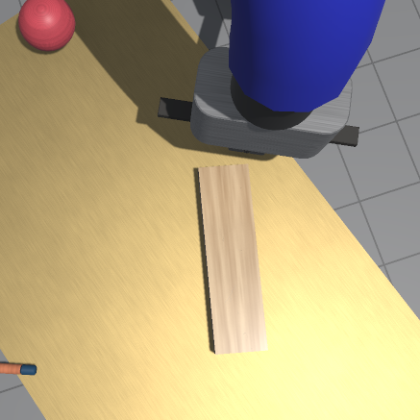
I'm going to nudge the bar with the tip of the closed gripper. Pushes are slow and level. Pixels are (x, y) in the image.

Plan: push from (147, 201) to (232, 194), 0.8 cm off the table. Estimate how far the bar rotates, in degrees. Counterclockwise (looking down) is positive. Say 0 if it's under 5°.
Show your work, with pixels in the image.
In the image, it goes mostly right.
The center of mass is at (231, 257).
The push's line passes above the center of mass.
Pushing right, above the center of mass, turns it clockwise.
Answer: -26
